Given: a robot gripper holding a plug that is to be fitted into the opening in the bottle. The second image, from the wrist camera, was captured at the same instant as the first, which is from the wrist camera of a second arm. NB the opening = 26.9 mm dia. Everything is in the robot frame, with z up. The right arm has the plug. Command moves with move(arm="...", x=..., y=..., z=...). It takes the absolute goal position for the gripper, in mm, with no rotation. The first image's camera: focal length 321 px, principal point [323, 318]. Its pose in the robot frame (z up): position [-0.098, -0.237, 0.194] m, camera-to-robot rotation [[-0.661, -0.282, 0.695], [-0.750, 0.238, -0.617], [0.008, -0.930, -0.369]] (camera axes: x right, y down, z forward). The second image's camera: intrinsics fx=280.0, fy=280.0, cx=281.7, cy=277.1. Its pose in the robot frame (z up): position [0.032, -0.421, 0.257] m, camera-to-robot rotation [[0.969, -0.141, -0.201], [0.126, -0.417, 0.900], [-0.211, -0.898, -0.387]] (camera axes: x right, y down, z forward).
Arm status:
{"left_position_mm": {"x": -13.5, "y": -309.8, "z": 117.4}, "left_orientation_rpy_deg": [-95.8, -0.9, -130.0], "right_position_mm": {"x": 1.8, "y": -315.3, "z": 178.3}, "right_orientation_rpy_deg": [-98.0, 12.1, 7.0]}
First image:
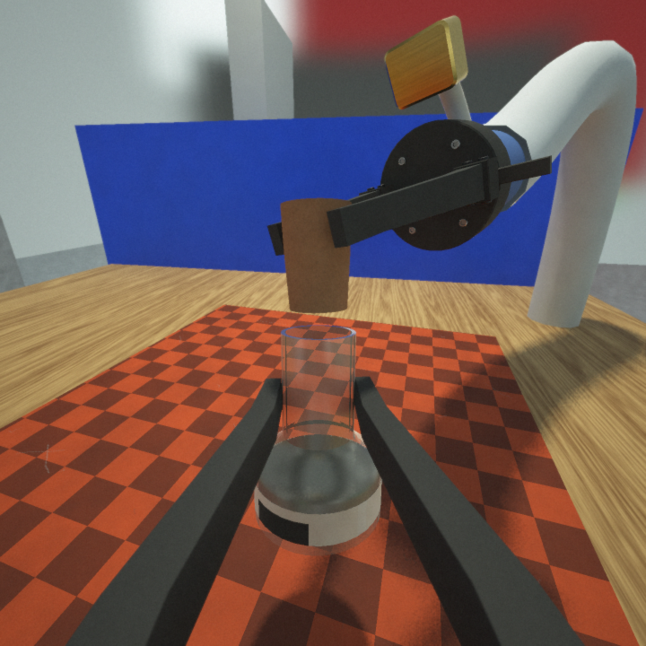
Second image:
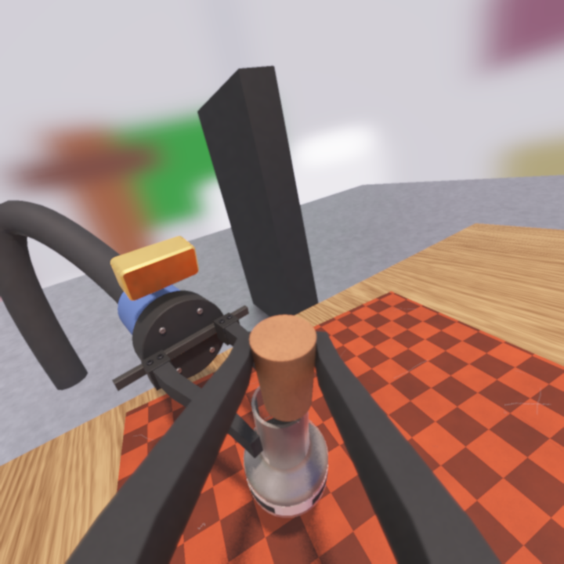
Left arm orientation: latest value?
[-95.8, -0.9, -130.0]
